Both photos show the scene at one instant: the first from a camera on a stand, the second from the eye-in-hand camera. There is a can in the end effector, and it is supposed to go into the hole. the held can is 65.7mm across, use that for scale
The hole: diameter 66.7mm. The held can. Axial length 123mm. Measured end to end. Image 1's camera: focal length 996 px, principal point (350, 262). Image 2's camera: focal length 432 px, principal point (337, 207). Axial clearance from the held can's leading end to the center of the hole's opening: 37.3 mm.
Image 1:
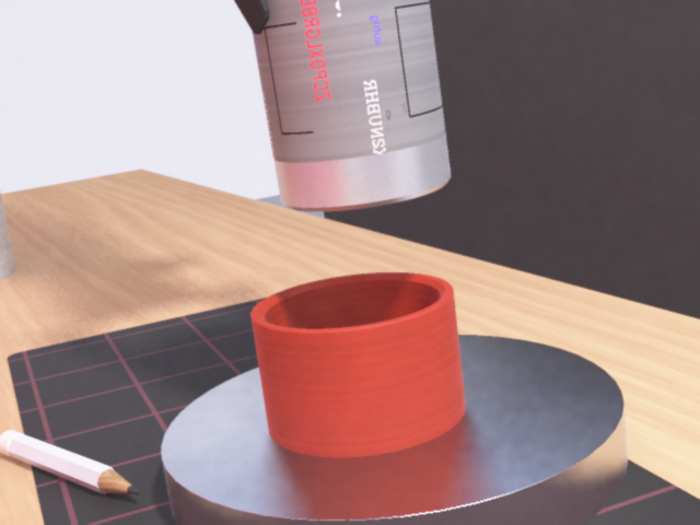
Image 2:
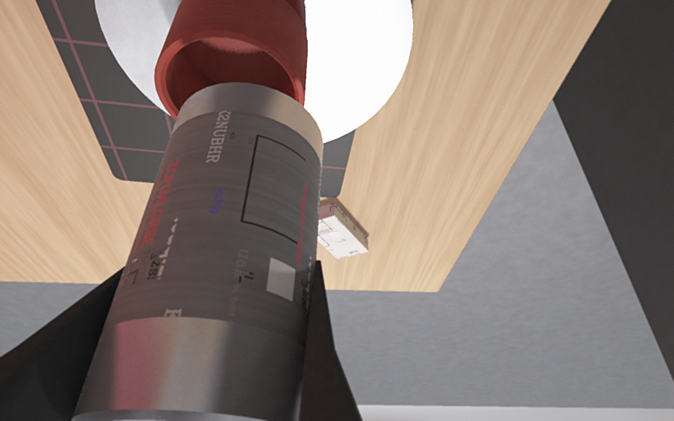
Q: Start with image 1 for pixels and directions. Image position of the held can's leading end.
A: (366, 192)
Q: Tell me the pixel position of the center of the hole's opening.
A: (351, 299)
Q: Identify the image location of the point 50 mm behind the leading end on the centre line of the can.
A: (346, 60)
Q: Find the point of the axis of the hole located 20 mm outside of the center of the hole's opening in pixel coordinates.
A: (345, 247)
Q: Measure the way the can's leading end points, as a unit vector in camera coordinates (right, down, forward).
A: [0.15, 0.96, 0.24]
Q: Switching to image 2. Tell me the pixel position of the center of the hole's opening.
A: (231, 97)
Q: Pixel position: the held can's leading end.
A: (252, 137)
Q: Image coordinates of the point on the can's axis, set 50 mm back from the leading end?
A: (234, 229)
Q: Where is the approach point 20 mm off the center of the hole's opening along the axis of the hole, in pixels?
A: (225, 124)
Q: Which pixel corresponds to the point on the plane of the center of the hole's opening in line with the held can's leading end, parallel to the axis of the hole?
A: (260, 85)
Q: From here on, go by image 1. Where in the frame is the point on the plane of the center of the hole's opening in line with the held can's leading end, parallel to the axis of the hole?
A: (377, 285)
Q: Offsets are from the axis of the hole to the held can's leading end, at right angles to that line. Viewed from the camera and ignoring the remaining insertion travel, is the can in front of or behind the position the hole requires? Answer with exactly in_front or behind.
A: behind
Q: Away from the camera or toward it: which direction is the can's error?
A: Away from the camera.
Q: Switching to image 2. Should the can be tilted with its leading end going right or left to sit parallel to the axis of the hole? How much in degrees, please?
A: left, 1°
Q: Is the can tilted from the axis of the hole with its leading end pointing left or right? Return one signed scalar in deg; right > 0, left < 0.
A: 1
